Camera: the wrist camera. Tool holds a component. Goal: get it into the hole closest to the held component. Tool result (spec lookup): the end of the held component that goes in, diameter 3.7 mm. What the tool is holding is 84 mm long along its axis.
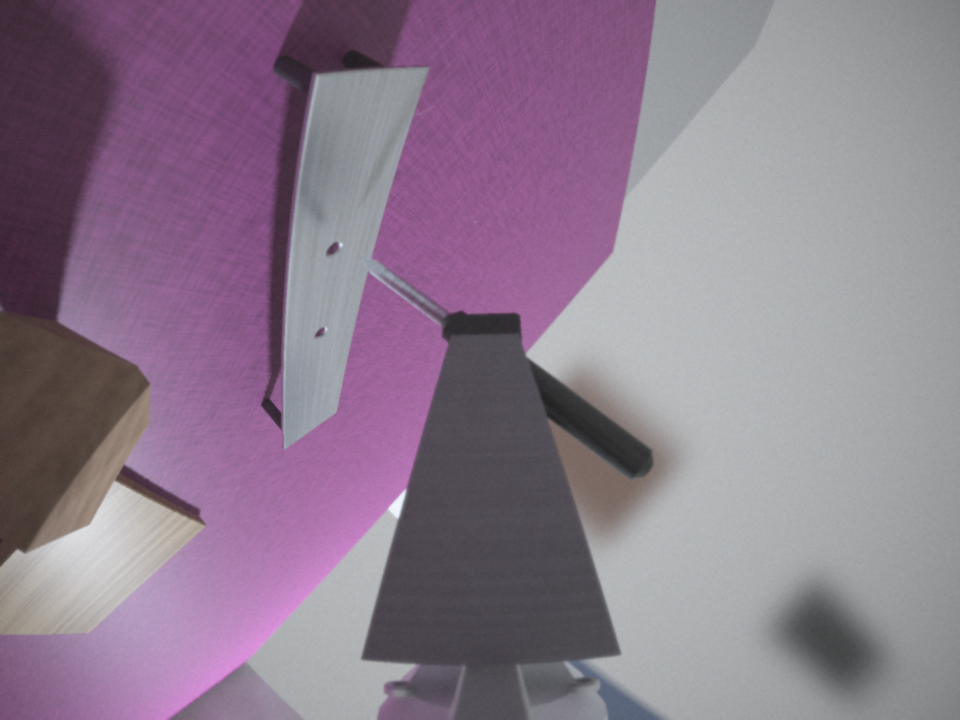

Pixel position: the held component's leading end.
[360, 257]
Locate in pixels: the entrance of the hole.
[334, 249]
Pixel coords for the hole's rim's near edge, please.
[330, 246]
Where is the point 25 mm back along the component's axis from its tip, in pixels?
[431, 309]
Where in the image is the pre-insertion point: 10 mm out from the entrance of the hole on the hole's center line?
[358, 272]
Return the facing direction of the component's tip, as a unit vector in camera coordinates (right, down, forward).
[-0.77, -0.58, 0.28]
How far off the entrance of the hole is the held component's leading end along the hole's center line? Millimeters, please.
7.1 mm
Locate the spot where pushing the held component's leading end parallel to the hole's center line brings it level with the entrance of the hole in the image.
[343, 241]
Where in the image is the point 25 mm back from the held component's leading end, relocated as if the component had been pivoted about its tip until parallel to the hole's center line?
[428, 319]
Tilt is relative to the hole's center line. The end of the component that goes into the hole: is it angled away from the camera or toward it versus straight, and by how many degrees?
Away from the camera, 6.3°
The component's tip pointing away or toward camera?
away
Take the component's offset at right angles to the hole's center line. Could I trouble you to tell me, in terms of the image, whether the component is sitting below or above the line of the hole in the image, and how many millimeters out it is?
Above, 3.2 mm
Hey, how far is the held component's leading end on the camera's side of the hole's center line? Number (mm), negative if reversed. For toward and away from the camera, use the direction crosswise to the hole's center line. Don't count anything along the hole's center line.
-0.6
